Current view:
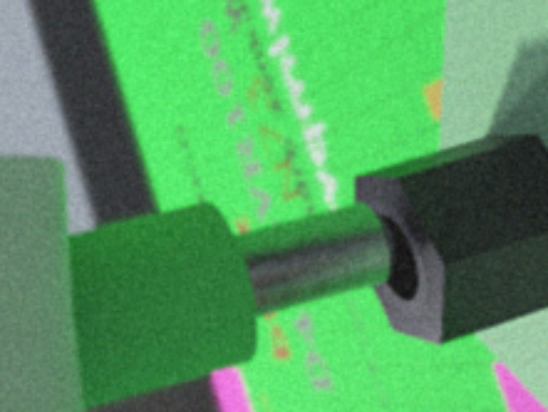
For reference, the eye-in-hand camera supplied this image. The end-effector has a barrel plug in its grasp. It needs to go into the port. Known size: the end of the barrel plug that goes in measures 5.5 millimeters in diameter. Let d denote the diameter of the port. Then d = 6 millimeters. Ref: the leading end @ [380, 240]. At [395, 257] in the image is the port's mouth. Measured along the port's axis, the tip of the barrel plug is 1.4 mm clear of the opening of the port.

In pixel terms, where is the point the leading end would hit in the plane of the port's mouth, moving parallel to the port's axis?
[399, 234]

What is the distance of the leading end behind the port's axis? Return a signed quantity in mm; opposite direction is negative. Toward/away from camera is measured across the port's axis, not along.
-2

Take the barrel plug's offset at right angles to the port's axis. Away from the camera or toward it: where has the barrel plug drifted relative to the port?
Toward it

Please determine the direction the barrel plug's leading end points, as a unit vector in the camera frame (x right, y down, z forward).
[0.95, -0.21, 0.24]

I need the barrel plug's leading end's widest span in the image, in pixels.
59 px

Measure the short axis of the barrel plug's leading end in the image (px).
23 px

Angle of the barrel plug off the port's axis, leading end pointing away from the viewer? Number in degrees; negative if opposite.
-1

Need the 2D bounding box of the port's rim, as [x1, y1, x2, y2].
[372, 214, 419, 301]

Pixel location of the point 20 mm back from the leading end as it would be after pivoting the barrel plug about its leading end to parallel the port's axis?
[94, 330]

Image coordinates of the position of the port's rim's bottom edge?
[410, 300]
